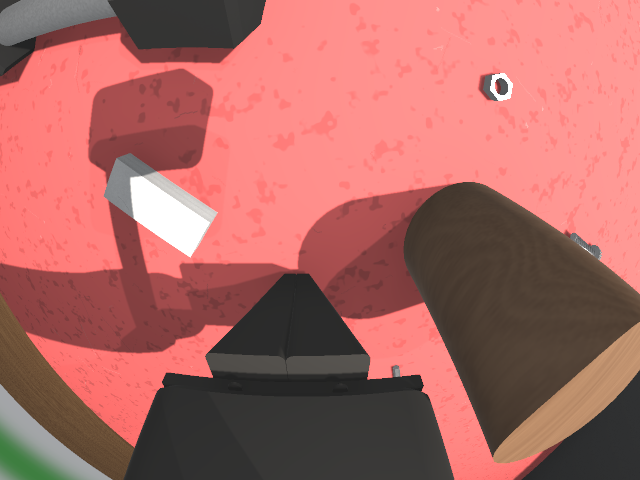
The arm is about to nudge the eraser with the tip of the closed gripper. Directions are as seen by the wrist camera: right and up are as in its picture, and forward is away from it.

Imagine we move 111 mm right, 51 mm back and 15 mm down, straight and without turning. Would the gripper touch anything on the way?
Yes.

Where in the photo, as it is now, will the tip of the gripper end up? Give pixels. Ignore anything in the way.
(538, 327)

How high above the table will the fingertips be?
60 mm

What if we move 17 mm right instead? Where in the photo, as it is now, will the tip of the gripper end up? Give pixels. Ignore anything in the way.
(328, 285)
